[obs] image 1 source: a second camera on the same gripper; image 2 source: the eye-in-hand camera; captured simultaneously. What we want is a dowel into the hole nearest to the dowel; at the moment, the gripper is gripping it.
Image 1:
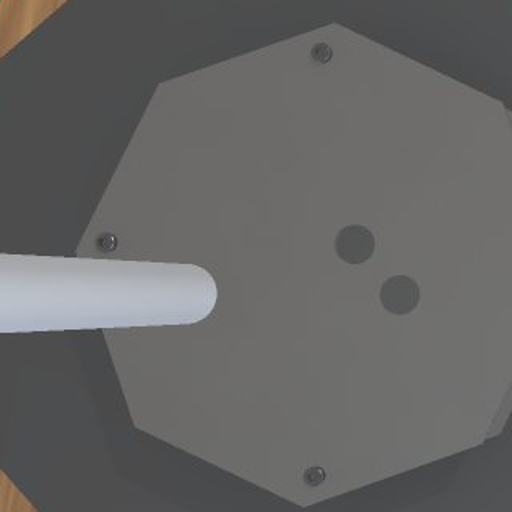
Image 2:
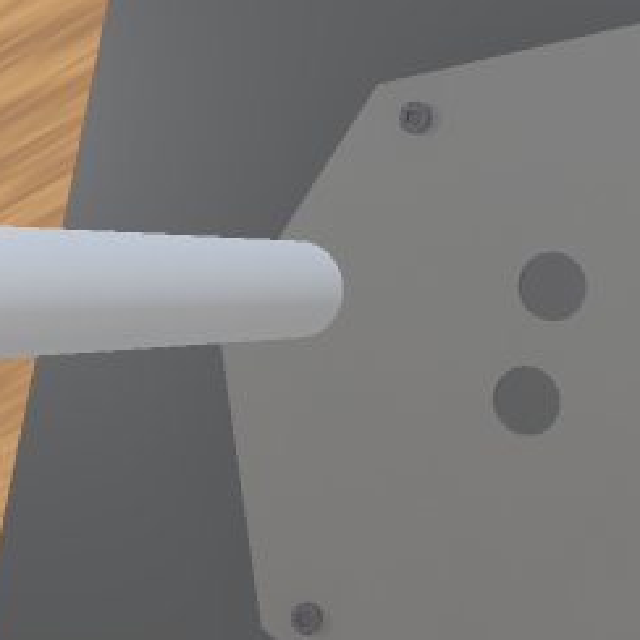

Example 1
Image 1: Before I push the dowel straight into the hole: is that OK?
Yes. It's lined up and straight, so guide it straight in.
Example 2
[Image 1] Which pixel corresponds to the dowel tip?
(186, 293)
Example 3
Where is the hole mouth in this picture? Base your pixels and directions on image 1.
(399, 294)
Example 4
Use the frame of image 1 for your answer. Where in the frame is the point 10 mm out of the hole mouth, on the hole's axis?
(382, 294)
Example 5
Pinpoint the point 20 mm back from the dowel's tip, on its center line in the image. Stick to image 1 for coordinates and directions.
(90, 293)
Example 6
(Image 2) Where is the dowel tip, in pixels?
(298, 289)
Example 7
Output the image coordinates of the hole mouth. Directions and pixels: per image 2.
(552, 286)
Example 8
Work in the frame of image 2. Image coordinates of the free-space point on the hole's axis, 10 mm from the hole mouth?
(530, 286)
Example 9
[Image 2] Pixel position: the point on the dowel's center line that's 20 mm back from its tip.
(197, 290)
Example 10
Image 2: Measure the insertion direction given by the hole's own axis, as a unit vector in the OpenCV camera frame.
[0.45, 0.03, 0.89]
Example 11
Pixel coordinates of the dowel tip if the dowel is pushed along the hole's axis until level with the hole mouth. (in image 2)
(551, 287)
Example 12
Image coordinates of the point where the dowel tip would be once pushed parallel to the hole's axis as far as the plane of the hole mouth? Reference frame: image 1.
(399, 294)
